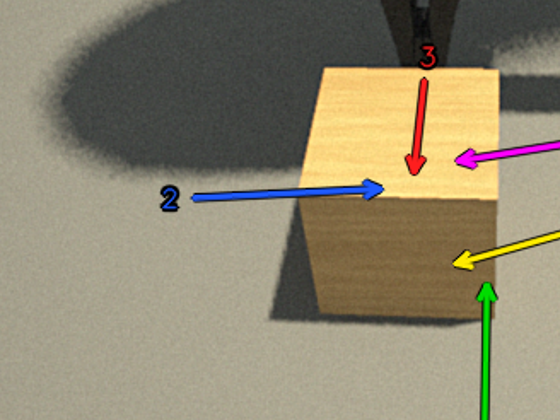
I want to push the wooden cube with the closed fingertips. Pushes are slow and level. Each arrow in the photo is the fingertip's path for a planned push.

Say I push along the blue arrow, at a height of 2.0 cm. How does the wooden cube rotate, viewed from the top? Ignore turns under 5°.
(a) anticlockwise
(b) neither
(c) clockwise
b
